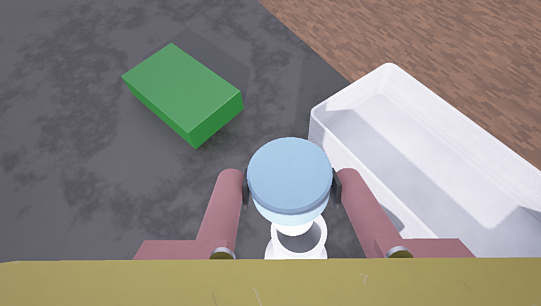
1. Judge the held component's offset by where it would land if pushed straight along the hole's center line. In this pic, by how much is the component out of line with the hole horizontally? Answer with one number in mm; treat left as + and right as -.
+3.5 mm

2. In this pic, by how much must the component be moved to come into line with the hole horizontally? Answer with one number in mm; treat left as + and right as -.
-3.5 mm

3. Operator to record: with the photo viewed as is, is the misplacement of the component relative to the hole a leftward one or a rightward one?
Leftward

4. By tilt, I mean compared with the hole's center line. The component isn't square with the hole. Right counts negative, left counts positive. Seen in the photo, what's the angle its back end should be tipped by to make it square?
-2.6°

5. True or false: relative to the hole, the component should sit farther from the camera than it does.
False
